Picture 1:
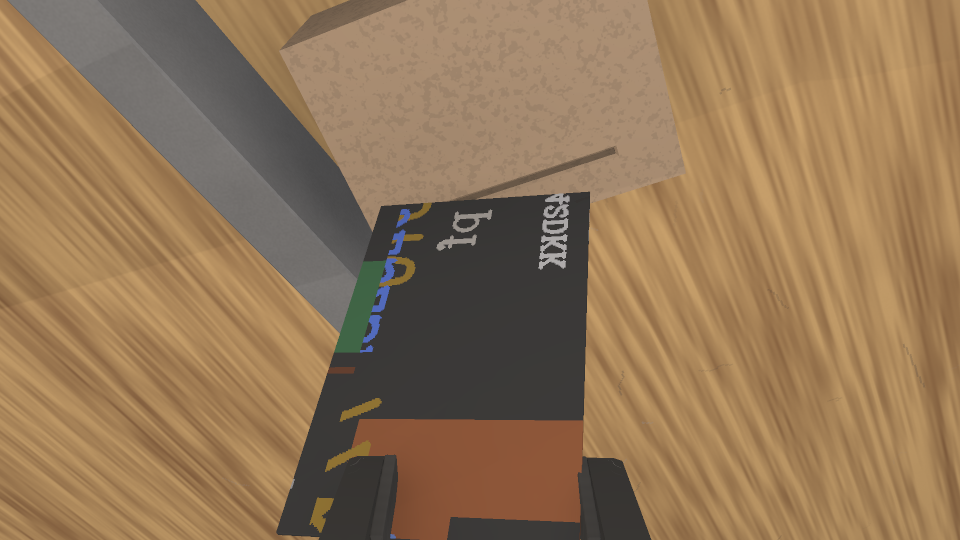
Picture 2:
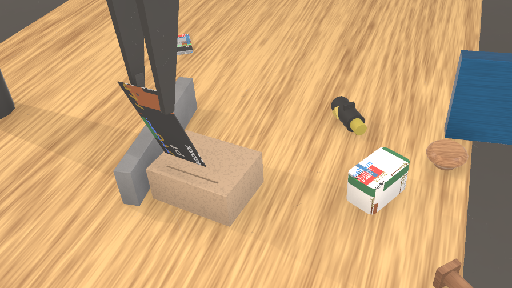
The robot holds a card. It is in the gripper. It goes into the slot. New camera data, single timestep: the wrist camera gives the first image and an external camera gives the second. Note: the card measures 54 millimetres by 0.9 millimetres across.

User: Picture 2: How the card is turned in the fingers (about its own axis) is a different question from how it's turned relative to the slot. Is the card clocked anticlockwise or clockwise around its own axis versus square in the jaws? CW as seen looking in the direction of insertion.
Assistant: anticlockwise
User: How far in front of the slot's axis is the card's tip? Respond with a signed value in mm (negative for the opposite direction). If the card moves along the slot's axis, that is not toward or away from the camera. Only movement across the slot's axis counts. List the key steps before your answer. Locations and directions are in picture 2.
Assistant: Picture 2: tip at (184, 159), slot at (191, 173)
Picture 1: tip at (482, 199), slot at (514, 184)
Let g be the gap along the axis, d the offset away from picture 2's camera, and s the offset to the right in picture 2
s ≈ -3.3 mm
In picture 2 it looks 13.6 mm out along the axis: 0.76 g + 0.65 d = 13.6
In picture 1 it looks 3.1 mm out along the axis: 0.44 g - 0.52 d - 0.74 s = 3.1
Solving: g = 11.0 mm, d = 8.1 mm
=> -8.1
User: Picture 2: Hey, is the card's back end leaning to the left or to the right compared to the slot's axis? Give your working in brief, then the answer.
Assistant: Tip at (184, 159)
50 mm back along its center line: (159, 119)
If it were straight, that would be at (176, 113)
The difference has a component of 18.0 px to the left
At about 1.23 px/mm, that's 18.0 / 1.23 = 14.6 mm
Its back end leans asin(14.6 / 50) = 17° that way, so its tip points to the right
=> left
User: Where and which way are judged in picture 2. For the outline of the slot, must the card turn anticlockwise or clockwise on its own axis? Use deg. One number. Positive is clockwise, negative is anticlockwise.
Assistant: -9
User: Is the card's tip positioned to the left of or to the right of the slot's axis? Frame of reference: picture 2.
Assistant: left
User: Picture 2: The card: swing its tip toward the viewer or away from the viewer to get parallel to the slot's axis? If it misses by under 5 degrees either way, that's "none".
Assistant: none
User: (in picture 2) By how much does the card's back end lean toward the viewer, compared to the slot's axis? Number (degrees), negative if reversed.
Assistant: 2
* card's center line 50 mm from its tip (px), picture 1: (452, 365)
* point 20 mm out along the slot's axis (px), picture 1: (517, 220)
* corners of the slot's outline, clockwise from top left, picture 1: (420, 212), (612, 149), (613, 155), (423, 217)
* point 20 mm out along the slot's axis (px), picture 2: (188, 156)
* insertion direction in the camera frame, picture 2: [0.06, 0.78, 0.62]
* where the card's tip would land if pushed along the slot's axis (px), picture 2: (186, 168)
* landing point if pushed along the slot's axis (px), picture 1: (482, 180)
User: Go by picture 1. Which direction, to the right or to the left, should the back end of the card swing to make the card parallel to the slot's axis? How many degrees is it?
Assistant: right, 8 degrees
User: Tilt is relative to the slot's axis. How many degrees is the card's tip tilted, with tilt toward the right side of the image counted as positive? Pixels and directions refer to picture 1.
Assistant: 8°
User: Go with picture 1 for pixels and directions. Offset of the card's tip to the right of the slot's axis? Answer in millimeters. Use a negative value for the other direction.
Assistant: -8.6
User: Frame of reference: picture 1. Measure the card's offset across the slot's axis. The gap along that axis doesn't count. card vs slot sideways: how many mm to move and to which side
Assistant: 8.6 mm, right
